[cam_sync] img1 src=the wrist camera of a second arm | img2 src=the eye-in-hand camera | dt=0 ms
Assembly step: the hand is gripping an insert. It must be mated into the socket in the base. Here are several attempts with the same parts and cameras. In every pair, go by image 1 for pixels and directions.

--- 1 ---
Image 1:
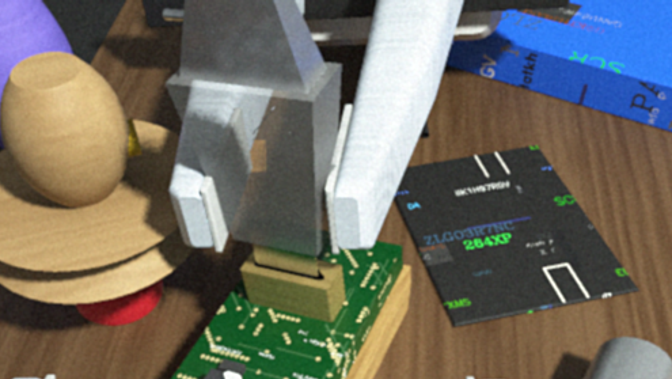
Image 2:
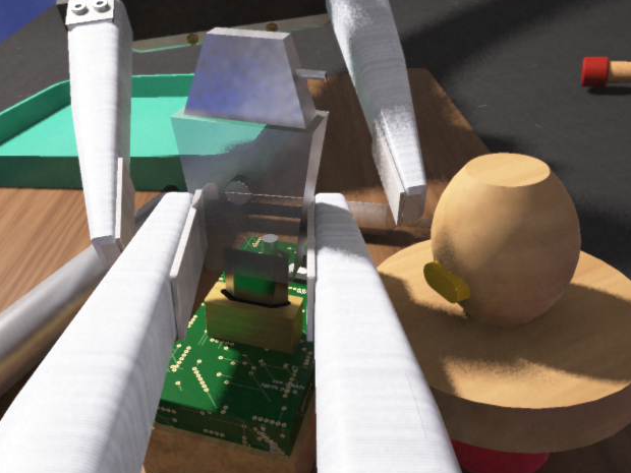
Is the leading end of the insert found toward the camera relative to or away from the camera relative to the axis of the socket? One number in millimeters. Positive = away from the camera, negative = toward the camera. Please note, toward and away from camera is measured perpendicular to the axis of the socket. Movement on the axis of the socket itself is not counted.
0.1

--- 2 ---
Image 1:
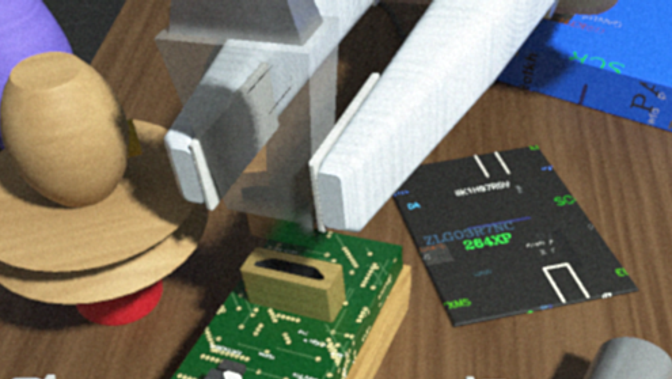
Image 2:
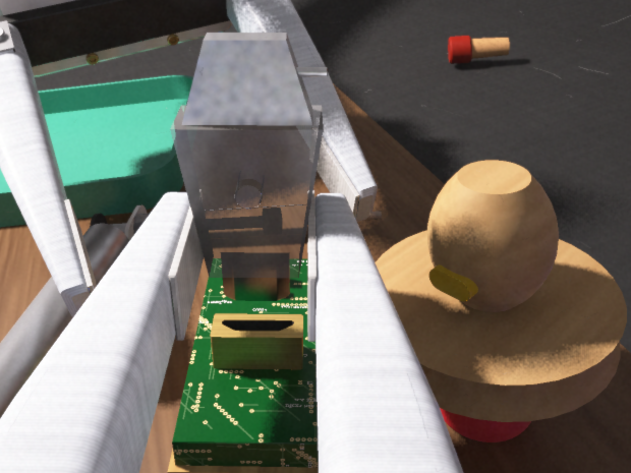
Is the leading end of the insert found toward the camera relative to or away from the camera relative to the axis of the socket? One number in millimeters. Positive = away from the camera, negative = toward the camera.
0.0

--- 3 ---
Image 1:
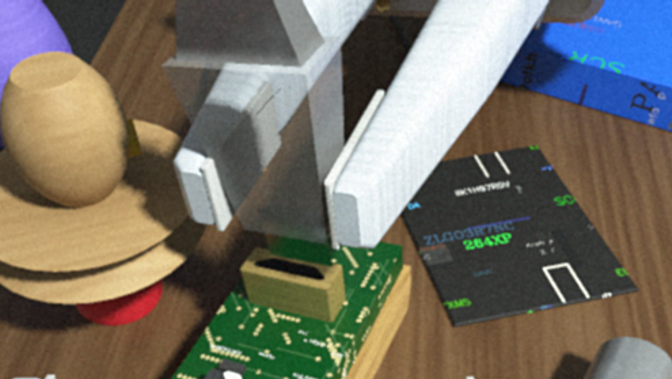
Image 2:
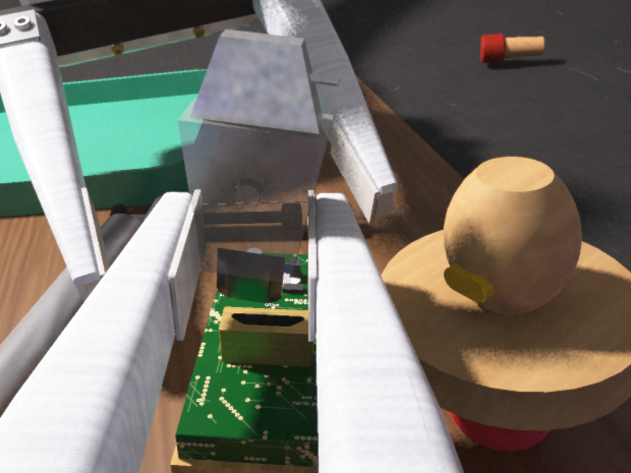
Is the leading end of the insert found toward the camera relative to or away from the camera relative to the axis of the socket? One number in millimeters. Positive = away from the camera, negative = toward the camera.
-3.5

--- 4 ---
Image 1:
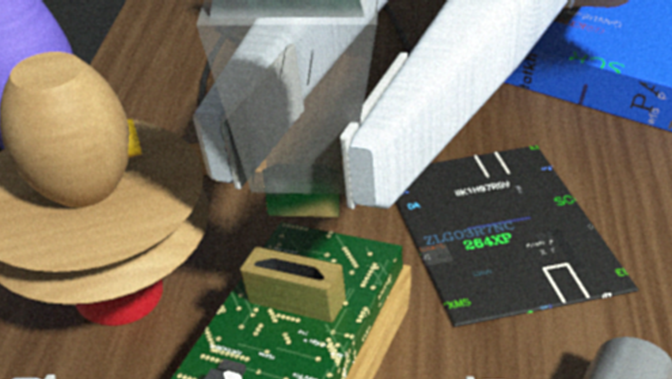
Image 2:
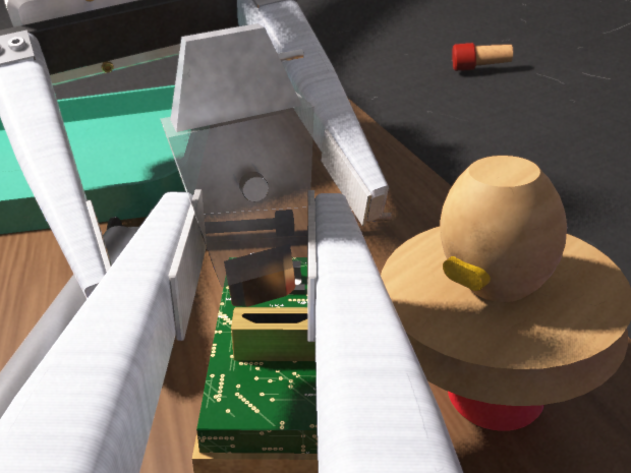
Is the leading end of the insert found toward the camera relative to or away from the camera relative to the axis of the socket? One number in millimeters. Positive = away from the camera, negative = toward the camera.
4.2

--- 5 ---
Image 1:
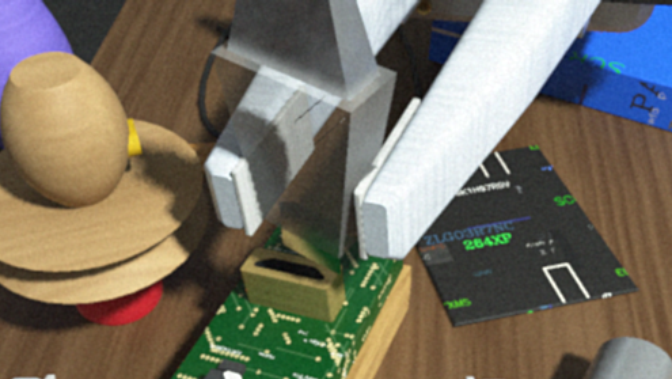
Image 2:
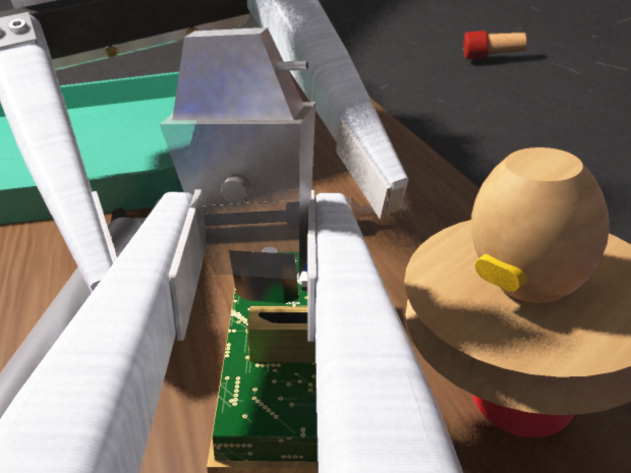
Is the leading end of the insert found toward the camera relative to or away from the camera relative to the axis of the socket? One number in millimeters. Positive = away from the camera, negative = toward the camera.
-3.6
